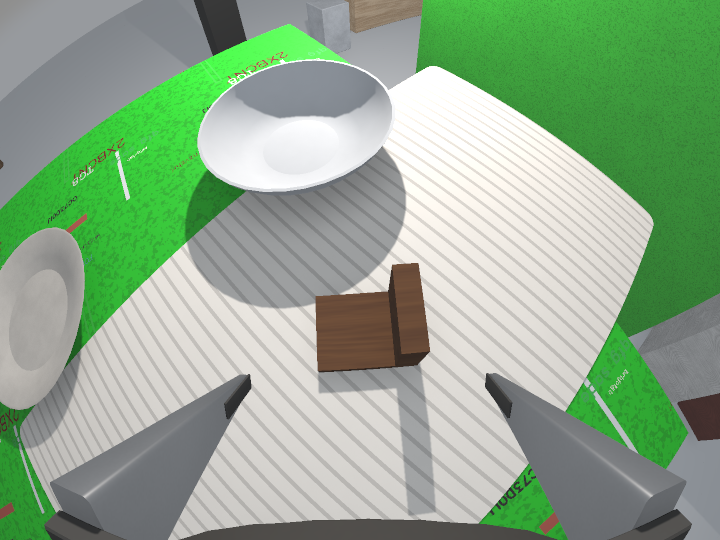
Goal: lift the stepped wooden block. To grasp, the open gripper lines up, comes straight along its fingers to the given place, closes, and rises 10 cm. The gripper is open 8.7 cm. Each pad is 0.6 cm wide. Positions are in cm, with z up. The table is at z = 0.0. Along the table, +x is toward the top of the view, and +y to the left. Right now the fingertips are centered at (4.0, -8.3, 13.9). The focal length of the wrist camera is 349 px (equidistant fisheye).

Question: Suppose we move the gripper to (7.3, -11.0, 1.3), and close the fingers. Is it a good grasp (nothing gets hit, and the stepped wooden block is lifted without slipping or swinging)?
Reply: Yes.

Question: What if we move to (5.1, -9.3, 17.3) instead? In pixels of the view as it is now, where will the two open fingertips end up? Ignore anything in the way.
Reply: (248, 330) and (548, 325)

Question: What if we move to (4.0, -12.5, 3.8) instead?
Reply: (365, 397) and (496, 391)

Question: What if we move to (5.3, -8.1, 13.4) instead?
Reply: (251, 348) and (472, 347)

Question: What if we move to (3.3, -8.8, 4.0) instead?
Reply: (307, 407) and (444, 406)

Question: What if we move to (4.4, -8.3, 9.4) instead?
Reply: (280, 382) and (455, 381)

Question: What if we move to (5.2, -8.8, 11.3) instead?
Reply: (281, 361) and (475, 359)

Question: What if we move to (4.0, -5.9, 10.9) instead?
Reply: (222, 384) and (411, 389)

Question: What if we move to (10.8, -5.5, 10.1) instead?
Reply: (237, 259) and (397, 258)
